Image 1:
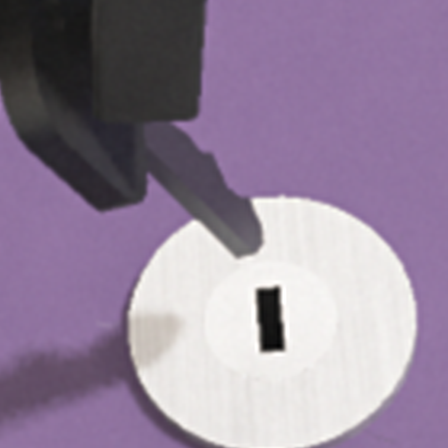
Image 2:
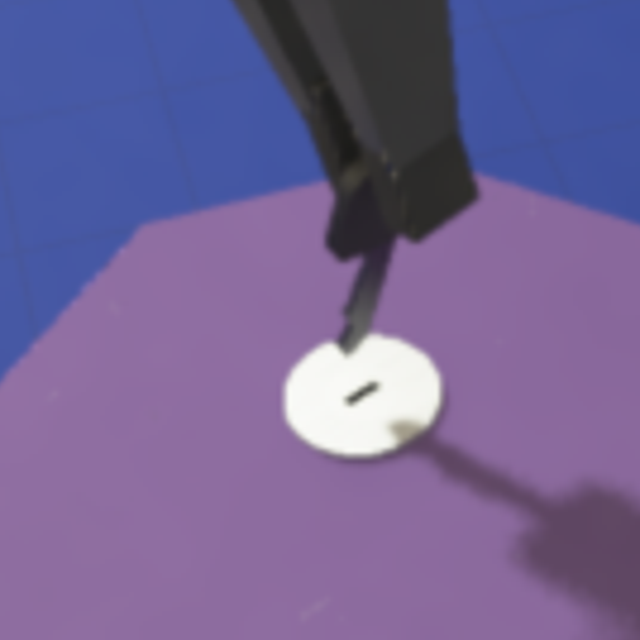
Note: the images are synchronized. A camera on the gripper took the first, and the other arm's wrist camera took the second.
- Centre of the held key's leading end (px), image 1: (254,235)
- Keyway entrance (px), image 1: (270,319)
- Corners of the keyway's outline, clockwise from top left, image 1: (253,287), (280,285), (286,351), (259,354)
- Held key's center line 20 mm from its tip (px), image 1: (170,150)
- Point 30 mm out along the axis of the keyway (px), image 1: (229,141)
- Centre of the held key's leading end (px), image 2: (346,352)
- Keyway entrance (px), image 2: (362,393)
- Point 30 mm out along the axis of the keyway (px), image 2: (345,268)
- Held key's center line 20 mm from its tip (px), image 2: (367,277)
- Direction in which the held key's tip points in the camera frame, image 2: [-0.15, 0.60, 0.78]
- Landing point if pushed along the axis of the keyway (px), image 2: (352,398)
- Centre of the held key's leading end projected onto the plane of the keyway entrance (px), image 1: (268,300)
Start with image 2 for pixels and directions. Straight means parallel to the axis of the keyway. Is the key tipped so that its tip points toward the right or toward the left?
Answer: Its tip points toward the left.
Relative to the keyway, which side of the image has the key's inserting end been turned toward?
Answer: Left
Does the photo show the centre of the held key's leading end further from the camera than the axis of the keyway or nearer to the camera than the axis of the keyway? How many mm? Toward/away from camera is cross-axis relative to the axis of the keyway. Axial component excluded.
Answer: 1.0 mm nearer
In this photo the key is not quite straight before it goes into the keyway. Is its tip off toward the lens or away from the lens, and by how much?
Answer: Away from the lens, 8°
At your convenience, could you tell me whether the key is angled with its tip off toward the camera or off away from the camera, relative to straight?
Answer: Away
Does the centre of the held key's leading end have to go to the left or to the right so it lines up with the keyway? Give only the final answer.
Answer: Right
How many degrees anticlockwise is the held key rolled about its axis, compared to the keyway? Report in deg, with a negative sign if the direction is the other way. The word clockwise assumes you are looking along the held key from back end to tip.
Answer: 0
